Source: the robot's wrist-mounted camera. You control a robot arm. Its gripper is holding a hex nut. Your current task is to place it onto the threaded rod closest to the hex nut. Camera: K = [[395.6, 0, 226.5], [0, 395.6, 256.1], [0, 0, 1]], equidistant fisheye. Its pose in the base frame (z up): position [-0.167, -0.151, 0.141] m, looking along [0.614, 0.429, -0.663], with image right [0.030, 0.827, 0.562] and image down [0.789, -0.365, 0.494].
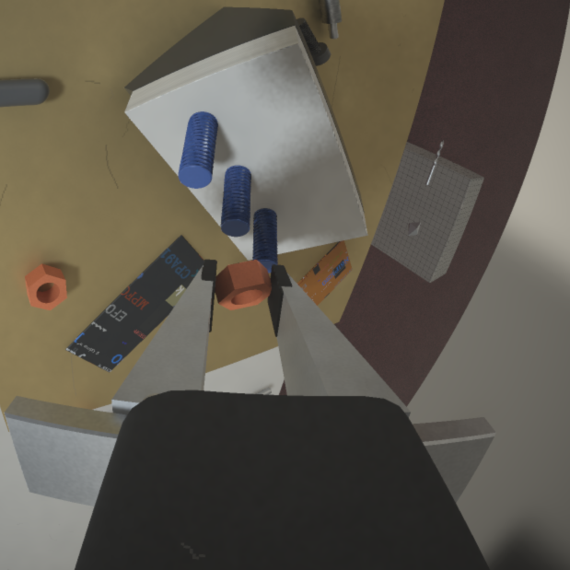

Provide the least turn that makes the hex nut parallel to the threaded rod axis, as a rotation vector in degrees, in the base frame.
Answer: [17, 1, -7]
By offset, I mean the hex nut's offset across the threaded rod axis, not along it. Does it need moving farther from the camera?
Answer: No.
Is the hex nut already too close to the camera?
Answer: No
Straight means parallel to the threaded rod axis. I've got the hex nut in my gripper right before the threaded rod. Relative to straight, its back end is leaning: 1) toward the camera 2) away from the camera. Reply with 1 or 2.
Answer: 2
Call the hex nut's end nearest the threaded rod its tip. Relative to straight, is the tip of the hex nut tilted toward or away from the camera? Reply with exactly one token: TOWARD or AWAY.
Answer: TOWARD
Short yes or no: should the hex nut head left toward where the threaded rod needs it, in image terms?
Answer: Yes
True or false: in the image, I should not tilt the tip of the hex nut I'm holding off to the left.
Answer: True
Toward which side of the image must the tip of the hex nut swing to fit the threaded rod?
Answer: Right
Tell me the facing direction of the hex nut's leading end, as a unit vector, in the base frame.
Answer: [-0.38, 0.30, -0.87]
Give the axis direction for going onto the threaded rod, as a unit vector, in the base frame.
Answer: [-0.34, 0.58, -0.74]
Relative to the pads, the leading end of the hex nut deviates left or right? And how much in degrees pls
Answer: 18° left
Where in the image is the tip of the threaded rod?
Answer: (235, 229)
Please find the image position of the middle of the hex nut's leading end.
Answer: (239, 274)
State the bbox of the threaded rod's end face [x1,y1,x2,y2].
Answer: [220, 220, 249, 237]
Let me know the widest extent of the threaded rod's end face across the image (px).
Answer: 29
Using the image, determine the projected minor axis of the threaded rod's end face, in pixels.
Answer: 17
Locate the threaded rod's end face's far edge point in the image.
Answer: (234, 237)
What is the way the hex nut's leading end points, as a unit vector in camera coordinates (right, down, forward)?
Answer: [-0.25, -0.84, 0.48]
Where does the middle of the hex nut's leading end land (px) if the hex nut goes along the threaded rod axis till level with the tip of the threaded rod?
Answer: (241, 237)
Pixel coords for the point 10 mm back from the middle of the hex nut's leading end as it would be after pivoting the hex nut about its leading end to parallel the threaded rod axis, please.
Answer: (238, 297)
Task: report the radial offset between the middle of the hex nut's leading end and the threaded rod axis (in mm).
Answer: 6.1
